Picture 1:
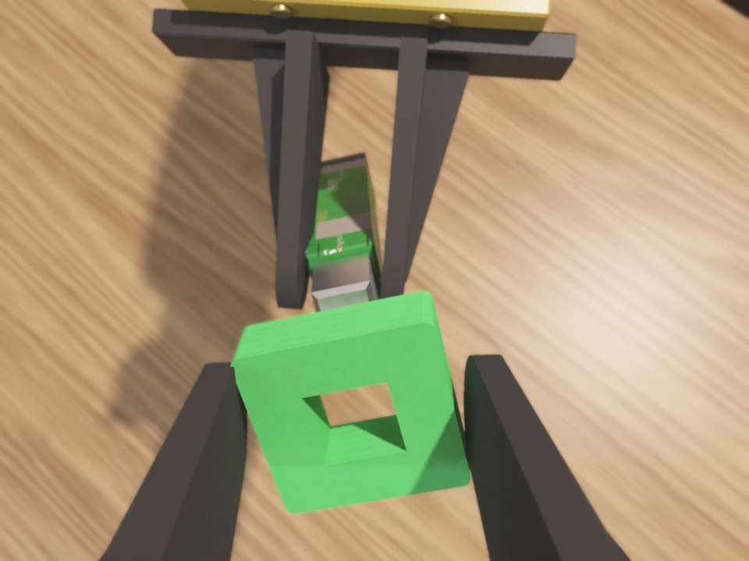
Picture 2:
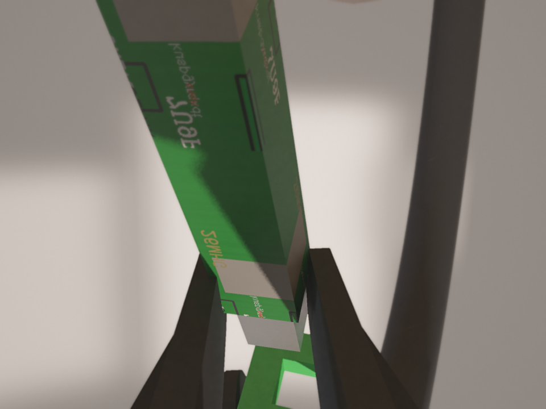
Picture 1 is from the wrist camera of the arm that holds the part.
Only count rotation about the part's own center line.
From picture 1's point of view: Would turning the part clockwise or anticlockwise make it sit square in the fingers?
Clockwise
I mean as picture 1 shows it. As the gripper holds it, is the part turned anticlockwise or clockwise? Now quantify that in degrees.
Anticlockwise, 13 degrees
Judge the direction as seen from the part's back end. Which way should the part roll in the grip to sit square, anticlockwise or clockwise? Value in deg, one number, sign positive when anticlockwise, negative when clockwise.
-13
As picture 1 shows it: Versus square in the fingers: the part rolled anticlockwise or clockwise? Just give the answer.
Anticlockwise
